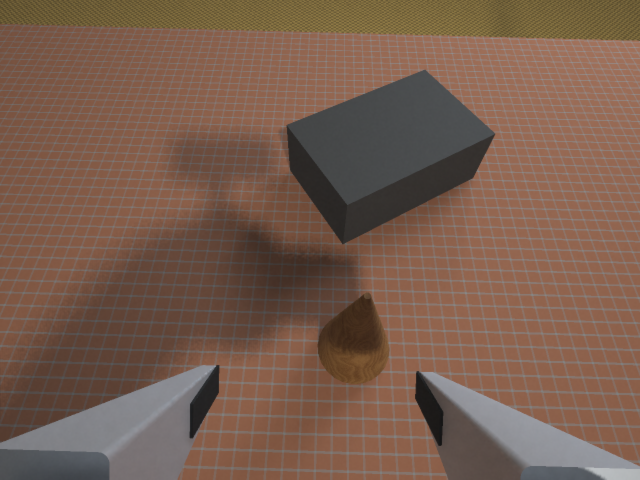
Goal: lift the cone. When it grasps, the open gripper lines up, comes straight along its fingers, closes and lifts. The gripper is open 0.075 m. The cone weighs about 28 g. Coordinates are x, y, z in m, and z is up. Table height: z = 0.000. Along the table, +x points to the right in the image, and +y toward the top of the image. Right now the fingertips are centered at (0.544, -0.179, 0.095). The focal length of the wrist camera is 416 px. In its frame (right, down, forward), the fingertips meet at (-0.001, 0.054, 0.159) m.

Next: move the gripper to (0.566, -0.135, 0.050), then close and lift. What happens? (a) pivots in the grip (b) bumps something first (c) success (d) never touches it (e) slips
c
